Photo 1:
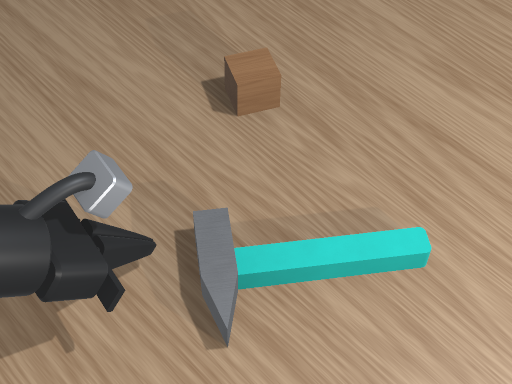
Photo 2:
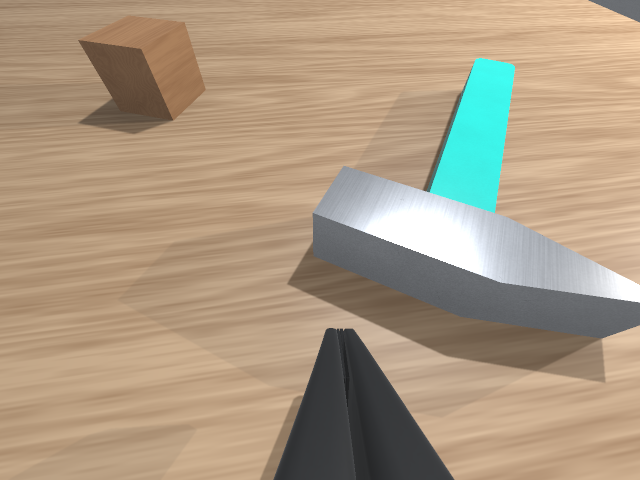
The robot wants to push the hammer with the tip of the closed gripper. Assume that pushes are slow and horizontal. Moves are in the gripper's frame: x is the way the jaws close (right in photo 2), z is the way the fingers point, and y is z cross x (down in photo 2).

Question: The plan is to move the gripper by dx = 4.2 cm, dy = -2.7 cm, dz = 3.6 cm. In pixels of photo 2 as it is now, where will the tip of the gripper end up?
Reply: (439, 231)

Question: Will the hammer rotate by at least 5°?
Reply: No.
